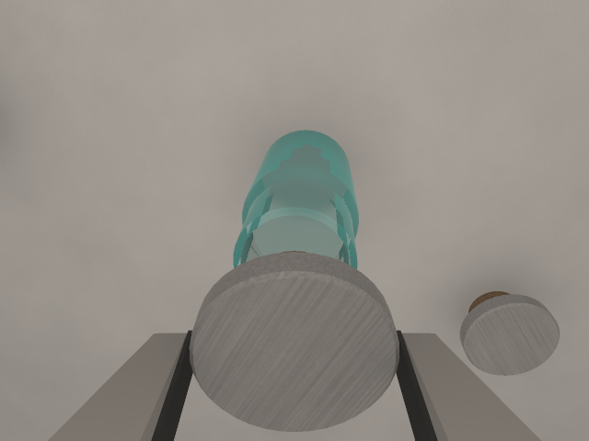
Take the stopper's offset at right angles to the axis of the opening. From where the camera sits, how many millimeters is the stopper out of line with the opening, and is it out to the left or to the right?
0.9 mm, to the right
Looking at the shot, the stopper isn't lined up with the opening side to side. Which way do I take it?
Left
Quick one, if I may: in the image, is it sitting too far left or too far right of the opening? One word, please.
right
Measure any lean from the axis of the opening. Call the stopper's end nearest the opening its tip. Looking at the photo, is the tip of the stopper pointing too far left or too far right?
It's pointing too far left.
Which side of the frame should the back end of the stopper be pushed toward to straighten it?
Left
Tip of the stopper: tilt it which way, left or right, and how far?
4° to the right
